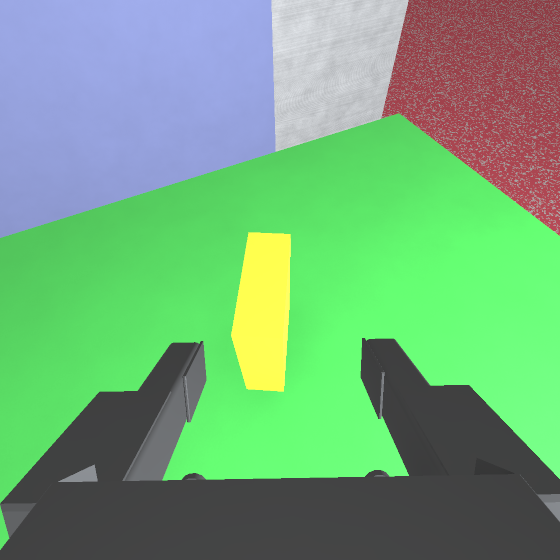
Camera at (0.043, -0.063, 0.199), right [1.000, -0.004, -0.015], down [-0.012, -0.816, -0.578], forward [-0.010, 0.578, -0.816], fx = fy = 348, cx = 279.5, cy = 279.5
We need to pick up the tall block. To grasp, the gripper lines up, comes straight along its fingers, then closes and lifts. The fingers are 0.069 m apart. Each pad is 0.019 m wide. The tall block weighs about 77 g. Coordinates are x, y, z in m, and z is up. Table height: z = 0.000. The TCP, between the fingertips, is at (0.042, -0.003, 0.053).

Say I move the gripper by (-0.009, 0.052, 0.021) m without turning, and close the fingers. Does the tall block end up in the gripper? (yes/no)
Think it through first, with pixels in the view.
Open fingertips: (190, 241) and (334, 238)
Their height above the table: 0.074 m
Way in: clear.
The fingers overlap it by 0.004 m from their tips.
Width at the pads: 0.021 m
Once gripped, the pads press on it about 5° from head-on.
Weight: about 77 g
Center of mass: (267, 316)
The pads can hold that.
Answer: yes

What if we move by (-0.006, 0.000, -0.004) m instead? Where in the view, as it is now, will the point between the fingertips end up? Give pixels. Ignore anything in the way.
(269, 363)
